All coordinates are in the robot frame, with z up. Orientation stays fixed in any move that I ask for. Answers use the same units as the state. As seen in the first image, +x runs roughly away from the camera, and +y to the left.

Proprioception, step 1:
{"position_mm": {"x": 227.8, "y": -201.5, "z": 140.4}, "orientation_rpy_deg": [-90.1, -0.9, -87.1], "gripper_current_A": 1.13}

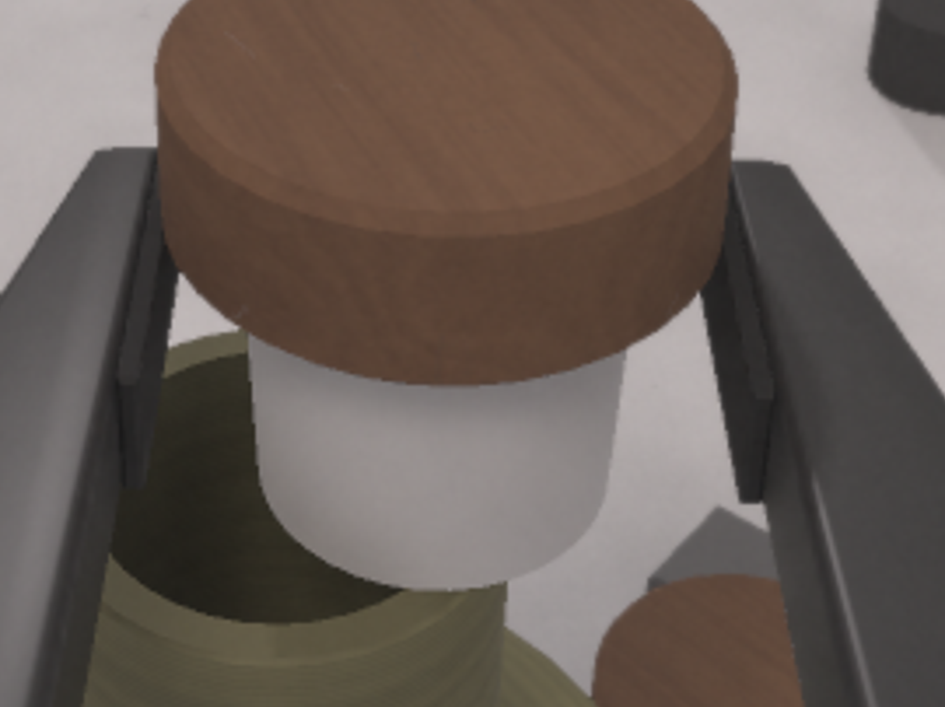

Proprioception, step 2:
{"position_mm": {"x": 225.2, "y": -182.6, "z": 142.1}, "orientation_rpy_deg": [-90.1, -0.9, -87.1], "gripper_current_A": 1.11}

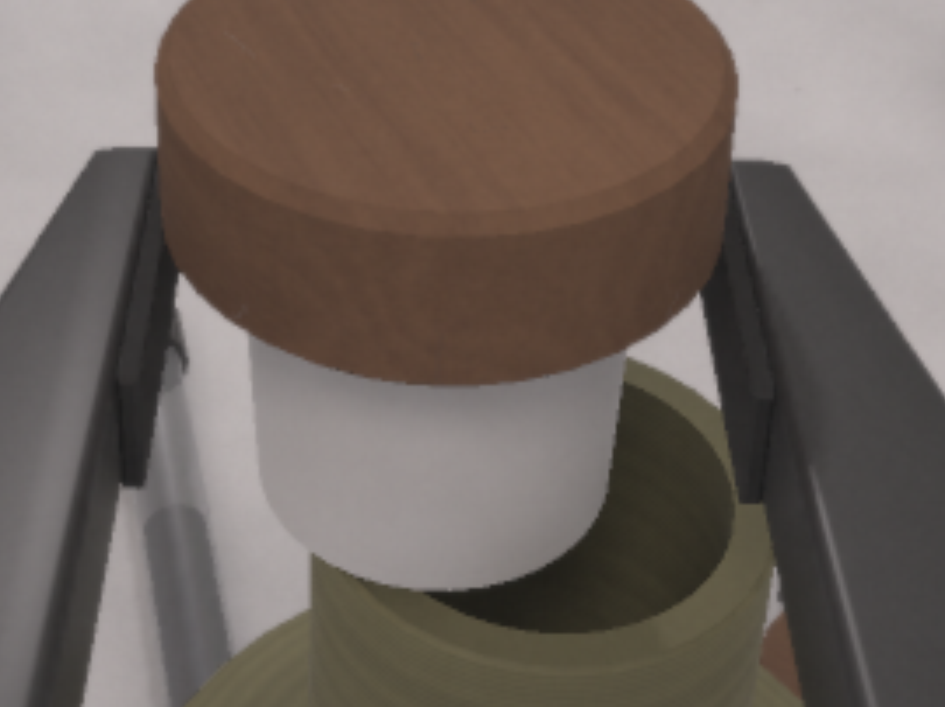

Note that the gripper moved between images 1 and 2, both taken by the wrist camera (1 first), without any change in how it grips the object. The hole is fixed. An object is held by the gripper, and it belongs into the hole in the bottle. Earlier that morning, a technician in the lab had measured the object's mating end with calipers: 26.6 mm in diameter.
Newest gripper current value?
1.11 A
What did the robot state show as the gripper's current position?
{"x": 225.2, "y": -182.6, "z": 142.1}
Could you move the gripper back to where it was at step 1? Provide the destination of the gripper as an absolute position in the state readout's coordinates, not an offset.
{"x": 227.8, "y": -201.5, "z": 140.4}
